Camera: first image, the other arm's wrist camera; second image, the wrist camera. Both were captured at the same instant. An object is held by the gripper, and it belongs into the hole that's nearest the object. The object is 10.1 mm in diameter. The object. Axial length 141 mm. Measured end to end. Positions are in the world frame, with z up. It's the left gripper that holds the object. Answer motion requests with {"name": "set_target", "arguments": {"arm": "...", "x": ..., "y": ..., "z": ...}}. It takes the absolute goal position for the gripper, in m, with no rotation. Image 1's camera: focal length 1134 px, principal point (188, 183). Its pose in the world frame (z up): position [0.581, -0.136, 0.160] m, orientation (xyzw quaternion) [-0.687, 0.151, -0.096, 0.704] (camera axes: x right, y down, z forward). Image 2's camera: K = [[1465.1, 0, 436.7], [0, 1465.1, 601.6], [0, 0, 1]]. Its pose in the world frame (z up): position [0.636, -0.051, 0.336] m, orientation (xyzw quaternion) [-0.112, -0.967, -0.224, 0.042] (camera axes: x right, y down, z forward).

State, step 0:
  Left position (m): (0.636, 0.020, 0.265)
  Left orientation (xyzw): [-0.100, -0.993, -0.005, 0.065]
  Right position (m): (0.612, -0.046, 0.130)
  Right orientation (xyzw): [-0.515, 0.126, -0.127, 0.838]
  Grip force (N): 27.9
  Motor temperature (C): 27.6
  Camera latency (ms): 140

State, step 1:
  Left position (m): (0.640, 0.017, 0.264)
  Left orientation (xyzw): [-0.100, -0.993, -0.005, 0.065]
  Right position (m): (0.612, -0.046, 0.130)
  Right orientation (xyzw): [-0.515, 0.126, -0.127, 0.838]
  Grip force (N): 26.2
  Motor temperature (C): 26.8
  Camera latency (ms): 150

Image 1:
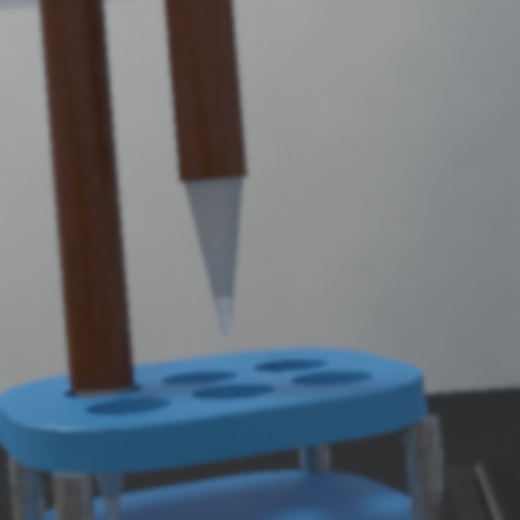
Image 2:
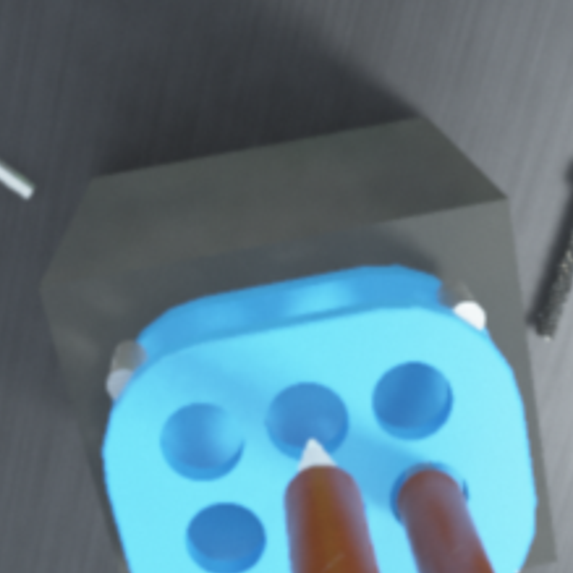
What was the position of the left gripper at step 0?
(0.636, 0.020, 0.265)
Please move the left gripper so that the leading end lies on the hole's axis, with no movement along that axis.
{"name": "set_target", "arguments": {"arm": "left", "x": 0.640, "y": 0.016, "z": 0.264}}
